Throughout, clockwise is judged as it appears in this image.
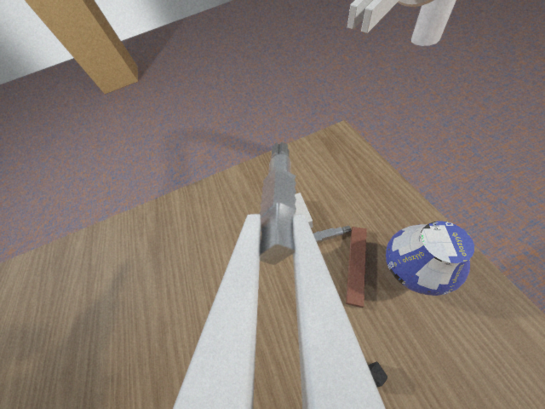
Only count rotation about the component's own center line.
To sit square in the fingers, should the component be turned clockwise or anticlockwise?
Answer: Anticlockwise
